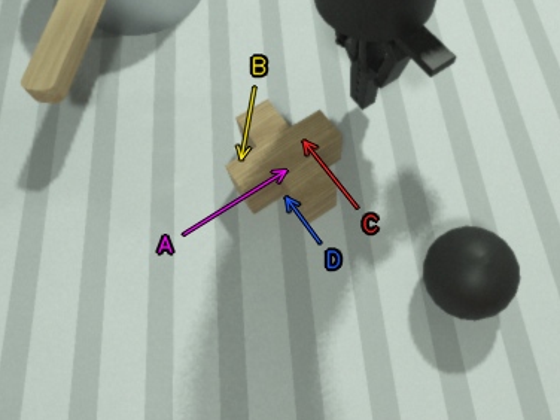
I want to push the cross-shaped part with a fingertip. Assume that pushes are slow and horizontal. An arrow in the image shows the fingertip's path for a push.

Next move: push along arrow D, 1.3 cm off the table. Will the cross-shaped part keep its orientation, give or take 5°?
No.
